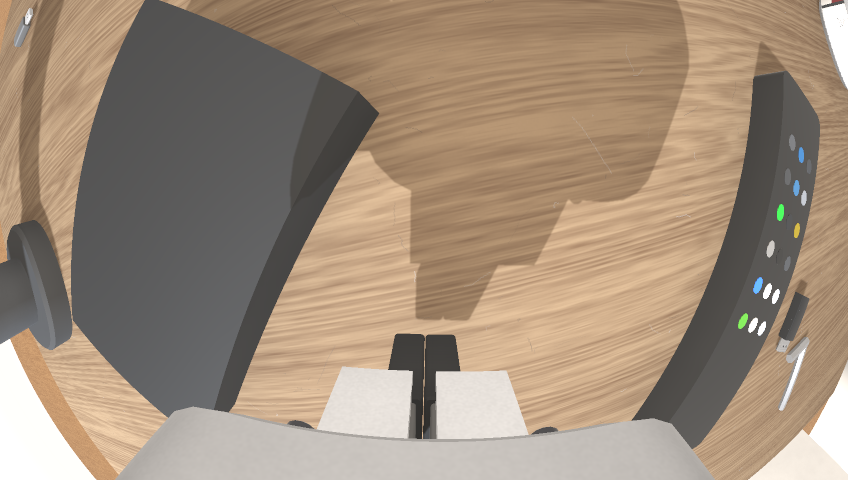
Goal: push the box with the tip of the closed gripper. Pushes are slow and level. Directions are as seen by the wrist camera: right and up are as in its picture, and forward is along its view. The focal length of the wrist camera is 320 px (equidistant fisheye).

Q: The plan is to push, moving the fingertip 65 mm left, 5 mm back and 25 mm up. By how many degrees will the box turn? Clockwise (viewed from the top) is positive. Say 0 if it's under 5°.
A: 0

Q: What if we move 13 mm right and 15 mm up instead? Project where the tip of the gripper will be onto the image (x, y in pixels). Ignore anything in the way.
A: (468, 308)
